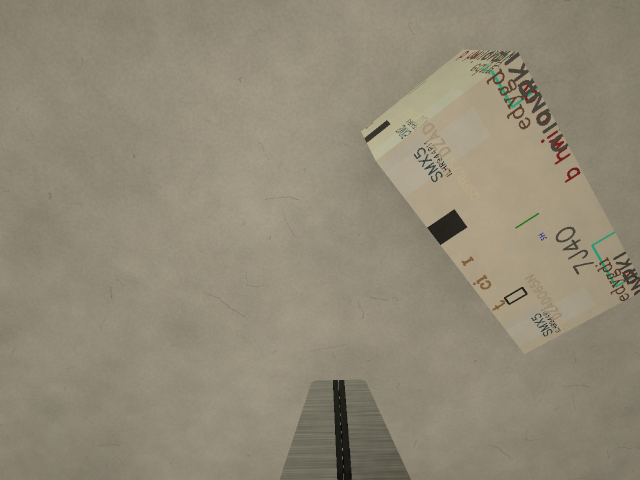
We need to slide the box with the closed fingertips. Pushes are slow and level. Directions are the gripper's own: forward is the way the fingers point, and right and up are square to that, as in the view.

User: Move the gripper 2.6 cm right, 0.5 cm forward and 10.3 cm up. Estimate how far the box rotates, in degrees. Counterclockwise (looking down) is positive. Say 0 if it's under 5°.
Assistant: -35
